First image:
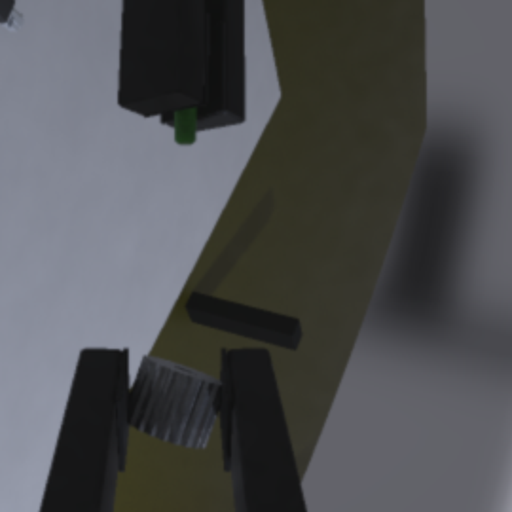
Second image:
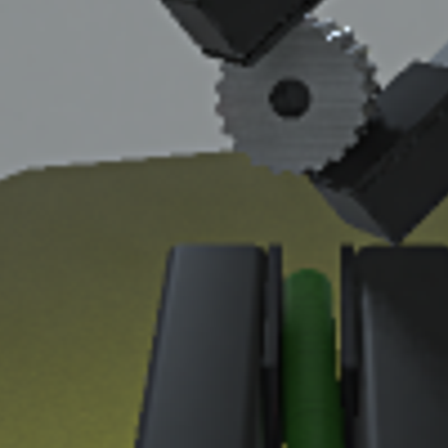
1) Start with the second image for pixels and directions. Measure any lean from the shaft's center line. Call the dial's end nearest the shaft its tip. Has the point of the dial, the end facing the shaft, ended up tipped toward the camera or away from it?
Toward the camera
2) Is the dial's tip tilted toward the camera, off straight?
Yes.
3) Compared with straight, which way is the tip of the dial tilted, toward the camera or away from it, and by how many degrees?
Toward the camera, 17°
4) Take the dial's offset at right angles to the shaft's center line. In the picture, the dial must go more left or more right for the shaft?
More right
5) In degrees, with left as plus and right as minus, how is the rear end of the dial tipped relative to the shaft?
-9°
